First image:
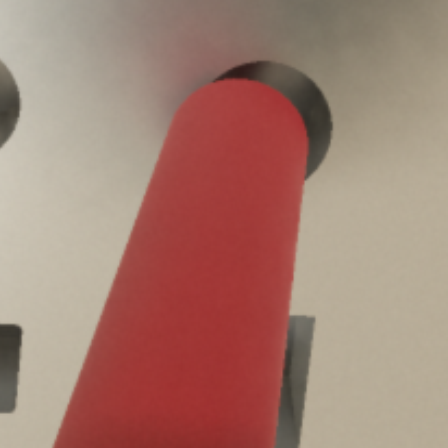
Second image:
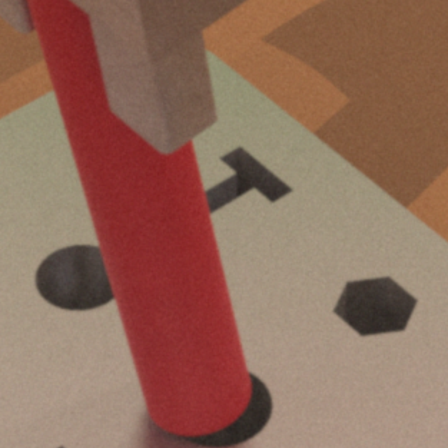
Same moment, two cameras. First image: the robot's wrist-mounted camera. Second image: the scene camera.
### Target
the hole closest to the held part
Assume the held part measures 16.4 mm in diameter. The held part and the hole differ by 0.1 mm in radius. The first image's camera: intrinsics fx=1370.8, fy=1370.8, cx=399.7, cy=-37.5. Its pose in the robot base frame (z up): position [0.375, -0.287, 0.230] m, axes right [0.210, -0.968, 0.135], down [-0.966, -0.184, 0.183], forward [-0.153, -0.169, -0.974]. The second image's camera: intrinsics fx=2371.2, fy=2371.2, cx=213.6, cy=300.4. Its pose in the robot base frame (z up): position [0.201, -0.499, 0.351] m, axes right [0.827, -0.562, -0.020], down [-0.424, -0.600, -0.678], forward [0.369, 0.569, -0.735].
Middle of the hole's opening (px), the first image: [262, 129]
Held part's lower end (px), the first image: [237, 144]
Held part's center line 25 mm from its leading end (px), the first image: [214, 246]
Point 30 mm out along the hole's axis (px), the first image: [273, 222]
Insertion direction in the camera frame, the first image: [-0.13, -0.18, 0.97]
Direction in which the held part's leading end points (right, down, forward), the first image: [-0.02, -0.28, 0.96]
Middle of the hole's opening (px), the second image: [218, 405]
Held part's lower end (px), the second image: [198, 394]
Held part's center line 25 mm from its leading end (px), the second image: [168, 282]
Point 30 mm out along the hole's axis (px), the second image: [214, 270]
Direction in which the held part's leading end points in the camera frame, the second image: [0.17, 0.68, 0.72]
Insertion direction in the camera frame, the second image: [0.02, 0.68, 0.73]
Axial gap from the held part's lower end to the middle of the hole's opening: 1.4 mm
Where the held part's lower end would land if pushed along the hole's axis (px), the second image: [198, 400]
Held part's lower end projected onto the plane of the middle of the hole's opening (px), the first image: [237, 140]
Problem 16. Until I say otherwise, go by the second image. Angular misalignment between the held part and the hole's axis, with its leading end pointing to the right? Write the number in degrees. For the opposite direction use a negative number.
9
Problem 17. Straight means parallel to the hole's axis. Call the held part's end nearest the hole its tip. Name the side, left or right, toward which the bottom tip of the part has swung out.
right
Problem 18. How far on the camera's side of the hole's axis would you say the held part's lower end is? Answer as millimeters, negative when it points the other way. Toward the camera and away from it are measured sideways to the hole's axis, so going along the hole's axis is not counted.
-1.2
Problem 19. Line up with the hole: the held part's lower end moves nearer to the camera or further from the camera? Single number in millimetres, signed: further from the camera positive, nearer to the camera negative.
-1.2
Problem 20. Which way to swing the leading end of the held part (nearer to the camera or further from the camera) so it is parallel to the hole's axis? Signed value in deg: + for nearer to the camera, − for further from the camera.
-1
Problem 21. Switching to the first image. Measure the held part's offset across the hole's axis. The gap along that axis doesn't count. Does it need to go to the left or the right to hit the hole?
right
